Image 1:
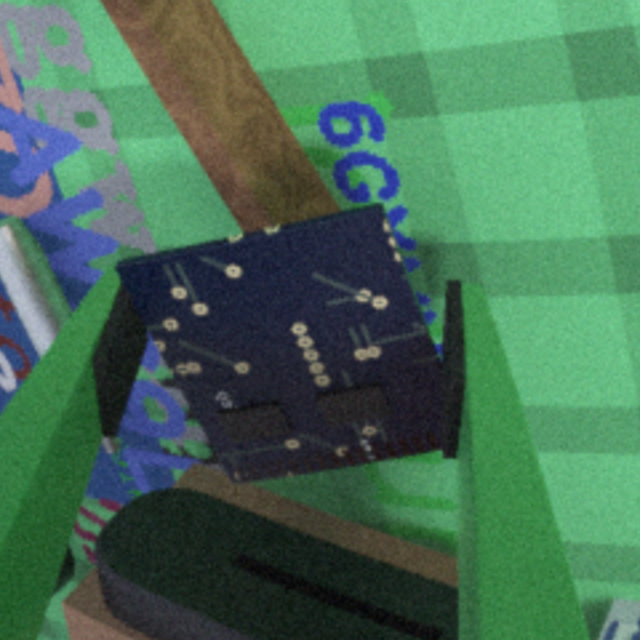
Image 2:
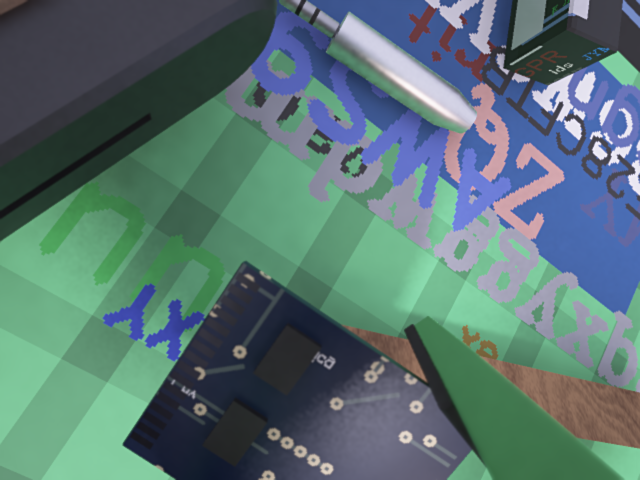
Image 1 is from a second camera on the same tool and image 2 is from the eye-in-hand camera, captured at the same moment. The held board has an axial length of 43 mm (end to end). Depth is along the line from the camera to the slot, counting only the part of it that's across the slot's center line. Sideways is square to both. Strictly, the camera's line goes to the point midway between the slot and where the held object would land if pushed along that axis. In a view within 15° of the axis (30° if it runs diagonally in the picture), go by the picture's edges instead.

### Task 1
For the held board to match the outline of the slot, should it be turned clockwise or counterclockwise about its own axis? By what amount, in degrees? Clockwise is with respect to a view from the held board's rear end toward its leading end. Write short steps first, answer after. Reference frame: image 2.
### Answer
Across its leading end, its midline runs from (124, 441) to (243, 260)
Matched to the slot, that would run from (103, 465) to (249, 259)
So it's rolled about 23° counterclockwise
So: Clockwise, 23°
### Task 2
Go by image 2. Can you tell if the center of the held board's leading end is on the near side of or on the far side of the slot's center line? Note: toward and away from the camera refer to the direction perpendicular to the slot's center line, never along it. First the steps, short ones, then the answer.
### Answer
Image 2: leading end at (181, 355), slot at (36, 191)
Image 1: leading end at (348, 464), slot at (333, 598)
Let g be the gap along the axis, d the offset away from image 2's camera, and s the offset to the right in image 2
s ≈ -0.3 mm
In image 2 it looks 28.8 mm out along the axis: 0.96 g + 0.29 d = 28.8
In image 1 it looks 1.6 mm across the axis (right is positive): 0.56 d - 0.83 s = 1.6
Solving: g = 29.3 mm, d = 2.4 mm
So: Far side
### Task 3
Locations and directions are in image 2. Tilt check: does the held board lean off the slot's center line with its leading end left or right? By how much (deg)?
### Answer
Left, 13°
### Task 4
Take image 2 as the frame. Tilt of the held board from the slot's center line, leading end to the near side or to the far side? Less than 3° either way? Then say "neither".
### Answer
Far side
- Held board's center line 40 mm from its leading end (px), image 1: (251, 252)
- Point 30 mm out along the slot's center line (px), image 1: (337, 469)
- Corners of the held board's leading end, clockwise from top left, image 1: (235, 477), (468, 437), (468, 445), (234, 485)
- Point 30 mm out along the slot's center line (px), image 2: (187, 358)
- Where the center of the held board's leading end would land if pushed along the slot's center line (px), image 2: (37, 196)
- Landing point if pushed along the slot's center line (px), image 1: (344, 590)
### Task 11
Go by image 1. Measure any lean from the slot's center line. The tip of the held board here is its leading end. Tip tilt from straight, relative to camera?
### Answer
3° away from the camera.
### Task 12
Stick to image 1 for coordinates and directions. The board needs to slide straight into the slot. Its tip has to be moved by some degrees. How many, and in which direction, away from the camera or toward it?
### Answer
3 degrees, toward the camera.
